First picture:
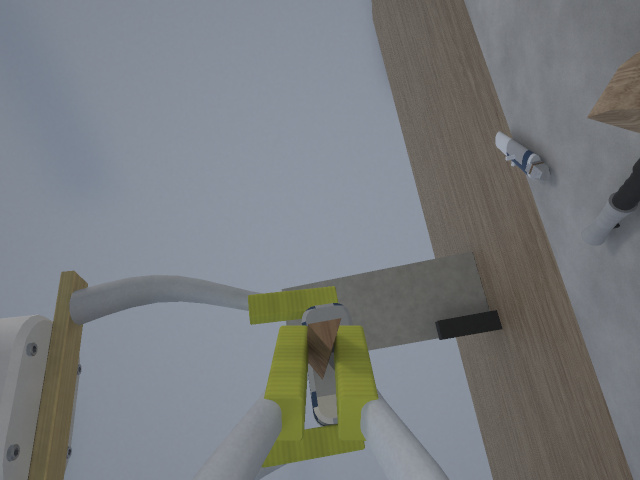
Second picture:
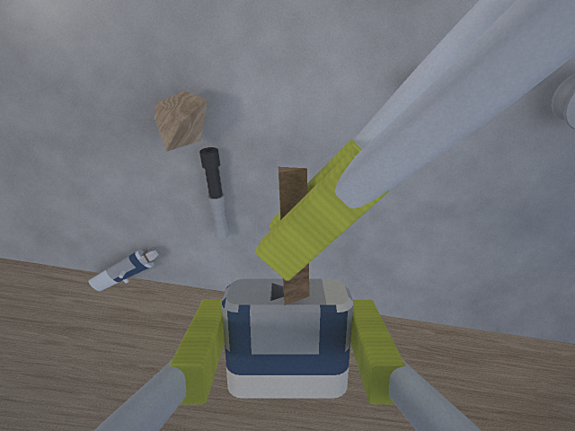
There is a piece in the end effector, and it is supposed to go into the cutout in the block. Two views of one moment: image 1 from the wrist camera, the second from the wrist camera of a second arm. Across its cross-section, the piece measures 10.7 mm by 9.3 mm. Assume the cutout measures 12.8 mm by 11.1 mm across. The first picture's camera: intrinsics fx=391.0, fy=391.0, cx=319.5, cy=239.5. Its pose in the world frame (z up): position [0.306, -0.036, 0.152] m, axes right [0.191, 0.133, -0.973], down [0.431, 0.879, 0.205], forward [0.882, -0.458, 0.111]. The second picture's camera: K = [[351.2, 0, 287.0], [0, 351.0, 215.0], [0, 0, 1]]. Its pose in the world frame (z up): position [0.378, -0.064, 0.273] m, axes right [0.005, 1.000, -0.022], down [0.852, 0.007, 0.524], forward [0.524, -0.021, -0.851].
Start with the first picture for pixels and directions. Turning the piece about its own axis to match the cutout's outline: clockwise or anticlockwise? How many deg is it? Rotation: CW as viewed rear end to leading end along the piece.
clockwise, 2°
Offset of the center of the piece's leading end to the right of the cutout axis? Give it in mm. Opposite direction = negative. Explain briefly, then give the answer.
Leading end at [319, 364], cutout at [331, 352]
Gap along the axis ≈ 1.2 mm
Pushed straight in, it lands at [319, 365]
Its miss has a component of 11.9 px to the left
Scale that way ≈ 2.41 px/mm
Offset = 11.9 / 2.41 = 4.9 mm
Answer: -4.9
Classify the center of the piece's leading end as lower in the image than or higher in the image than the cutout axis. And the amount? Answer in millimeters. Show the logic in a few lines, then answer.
Leading end at [319, 364], cutout at [331, 352]
Gap along the axis ≈ 1.2 mm
Pushed straight in, it lands at [319, 365]
Its miss has a component of 12.7 px toward the bottom of the picture
Scale that way ≈ 2.47 px/mm
Offset = 12.7 / 2.47 = 5.1 mm
Answer: lower, 5.1 mm
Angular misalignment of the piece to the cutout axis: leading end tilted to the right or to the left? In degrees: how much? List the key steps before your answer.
Leading end at [319, 364]
30 mm back along its center line: [323, 345]
If it were straight, that would be at [321, 348]
The difference has a component of 2.6 px to the right
At about 2.92 px/mm, that's 2.6 / 2.92 = 0.9 mm
Its rear end leans asin(0.9 / 30) = 2° that way, so its leading end points to the left
Answer: left, 2°
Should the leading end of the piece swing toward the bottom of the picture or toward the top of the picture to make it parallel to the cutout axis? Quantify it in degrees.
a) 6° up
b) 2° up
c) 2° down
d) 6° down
b
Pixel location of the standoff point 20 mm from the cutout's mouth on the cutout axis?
[333, 341]
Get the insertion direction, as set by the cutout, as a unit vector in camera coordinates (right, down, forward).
[-0.02, 0.46, 0.89]
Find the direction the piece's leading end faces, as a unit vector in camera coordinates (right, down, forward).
[-0.05, 0.50, 0.87]
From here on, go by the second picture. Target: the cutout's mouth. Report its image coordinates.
[280, 291]
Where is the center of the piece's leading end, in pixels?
[292, 297]
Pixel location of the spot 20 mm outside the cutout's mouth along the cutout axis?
[280, 243]
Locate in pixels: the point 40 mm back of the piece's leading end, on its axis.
[288, 189]
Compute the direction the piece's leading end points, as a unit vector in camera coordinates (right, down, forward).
[0.04, 0.95, 0.30]
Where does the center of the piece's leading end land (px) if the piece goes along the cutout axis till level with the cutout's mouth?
[292, 299]
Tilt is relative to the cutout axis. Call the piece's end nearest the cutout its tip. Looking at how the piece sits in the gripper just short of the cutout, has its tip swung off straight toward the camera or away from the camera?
Its tip has swung 2° toward the camera.
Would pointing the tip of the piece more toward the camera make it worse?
Yes
